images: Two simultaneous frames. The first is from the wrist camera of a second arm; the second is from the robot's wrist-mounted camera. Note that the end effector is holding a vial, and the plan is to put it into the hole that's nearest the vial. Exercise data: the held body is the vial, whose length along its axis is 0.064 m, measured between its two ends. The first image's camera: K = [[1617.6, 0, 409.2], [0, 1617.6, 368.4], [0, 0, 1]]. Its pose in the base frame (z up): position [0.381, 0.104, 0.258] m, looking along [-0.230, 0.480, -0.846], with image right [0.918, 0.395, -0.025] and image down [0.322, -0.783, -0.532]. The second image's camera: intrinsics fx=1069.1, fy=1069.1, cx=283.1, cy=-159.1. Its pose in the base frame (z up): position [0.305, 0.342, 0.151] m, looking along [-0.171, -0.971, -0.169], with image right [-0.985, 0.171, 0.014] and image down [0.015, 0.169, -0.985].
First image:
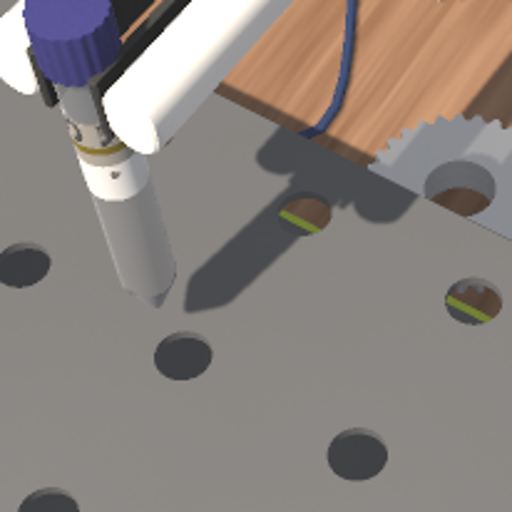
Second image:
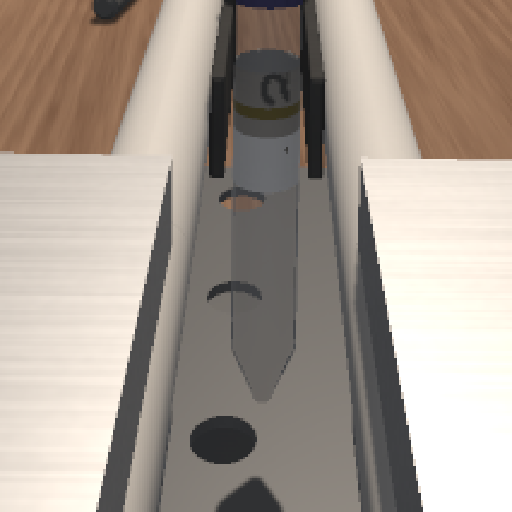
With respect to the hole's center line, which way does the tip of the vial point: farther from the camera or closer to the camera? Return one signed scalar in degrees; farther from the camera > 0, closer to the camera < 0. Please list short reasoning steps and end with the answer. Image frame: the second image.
Tip at (262, 397)
50 mm back along its center line: (268, 37)
If it were straight, that would be at (266, 40)
The difference has a component of 2.5 px farther from the camera
At about 2.79 px/mm, that's 2.5 / 2.79 = 0.9 mm
Its upper end leans asin(0.9 / 50) = 1° that way, so its tip points closer to the camera
Answer: -1
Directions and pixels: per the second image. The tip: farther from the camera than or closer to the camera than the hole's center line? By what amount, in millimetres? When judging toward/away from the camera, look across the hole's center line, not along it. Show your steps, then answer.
The second image: tip at (262, 397), hole at (223, 439)
The first image: tip at (157, 302), hole at (183, 355)
Let g be the gap along the axis, d the offset away from the second image's camera, and s the offset to the right in the second image
s ≈ 5.2 mm
In the second image it looks 4.7 mm out along the axis: 0.78 g + 0.63 d - 0.01 s = 4.7
In the first image it looks 9.0 mm out along the axis: 0.56 g - 0.56 d + 0.62 s = 9.0
Solving: g = 8.0 mm, d = -2.3 mm
Answer: Closer, 2.3 mm
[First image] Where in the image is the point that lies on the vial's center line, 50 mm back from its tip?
(89, 84)
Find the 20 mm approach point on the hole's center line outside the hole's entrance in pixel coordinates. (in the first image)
(163, 281)
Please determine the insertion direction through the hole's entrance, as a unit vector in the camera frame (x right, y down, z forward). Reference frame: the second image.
[-0.01, 0.99, 0.17]
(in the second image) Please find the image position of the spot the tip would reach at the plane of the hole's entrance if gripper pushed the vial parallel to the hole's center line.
(261, 451)
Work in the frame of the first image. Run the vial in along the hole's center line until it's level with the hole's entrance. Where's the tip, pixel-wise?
(165, 330)
